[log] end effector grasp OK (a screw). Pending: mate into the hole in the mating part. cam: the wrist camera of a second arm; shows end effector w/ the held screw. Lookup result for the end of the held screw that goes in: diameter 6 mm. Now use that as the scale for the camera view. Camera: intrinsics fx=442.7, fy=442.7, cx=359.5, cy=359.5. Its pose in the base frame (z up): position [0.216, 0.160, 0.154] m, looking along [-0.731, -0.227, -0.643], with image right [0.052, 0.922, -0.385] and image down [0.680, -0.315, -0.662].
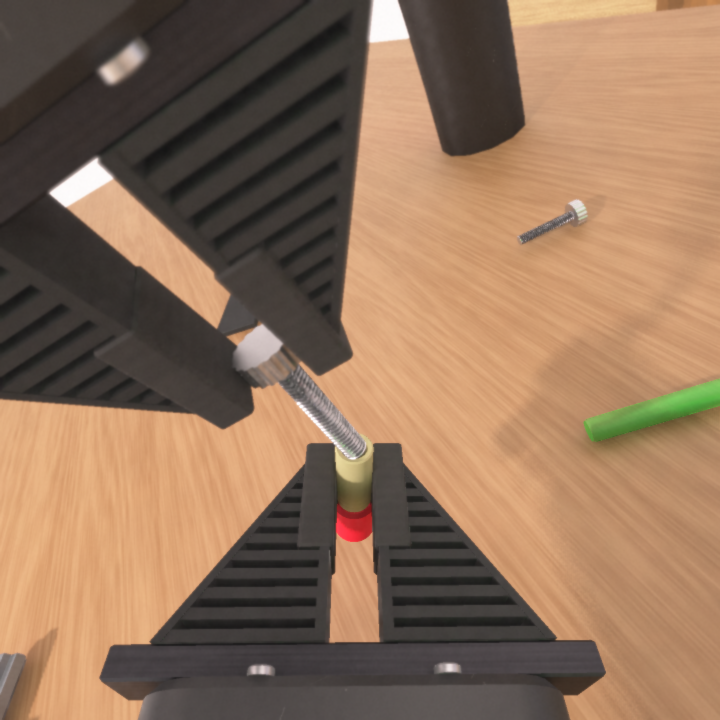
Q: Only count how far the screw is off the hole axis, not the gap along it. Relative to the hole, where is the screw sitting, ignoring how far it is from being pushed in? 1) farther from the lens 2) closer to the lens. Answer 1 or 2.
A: 2

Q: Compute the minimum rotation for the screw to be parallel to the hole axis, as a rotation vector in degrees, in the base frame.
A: [-29, 3, -1]

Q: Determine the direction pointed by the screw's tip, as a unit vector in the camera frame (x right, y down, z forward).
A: [0.48, 0.66, 0.57]

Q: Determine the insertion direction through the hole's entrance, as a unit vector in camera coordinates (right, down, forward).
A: [-0.01, 0.73, 0.68]

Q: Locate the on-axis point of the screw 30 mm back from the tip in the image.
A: (283, 368)

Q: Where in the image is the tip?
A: (356, 449)

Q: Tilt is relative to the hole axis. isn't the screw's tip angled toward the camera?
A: yes

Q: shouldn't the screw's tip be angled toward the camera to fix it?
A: no

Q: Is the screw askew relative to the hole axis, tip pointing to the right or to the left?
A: Right

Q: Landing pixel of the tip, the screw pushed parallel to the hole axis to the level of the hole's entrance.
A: (356, 456)

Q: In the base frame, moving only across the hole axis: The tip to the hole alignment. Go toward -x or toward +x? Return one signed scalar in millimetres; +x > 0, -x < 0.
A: -3

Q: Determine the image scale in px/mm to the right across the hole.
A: 4.0

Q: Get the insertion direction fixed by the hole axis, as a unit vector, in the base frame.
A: [0.00, -0.39, -0.92]

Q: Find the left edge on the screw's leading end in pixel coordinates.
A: (345, 453)

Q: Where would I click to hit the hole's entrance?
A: (354, 447)

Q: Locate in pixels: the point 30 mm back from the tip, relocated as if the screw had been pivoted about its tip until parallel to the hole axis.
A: (356, 357)

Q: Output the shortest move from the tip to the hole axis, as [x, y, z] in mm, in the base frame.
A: [-2.7, -0.3, 0.1]

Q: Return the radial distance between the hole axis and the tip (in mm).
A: 3 mm
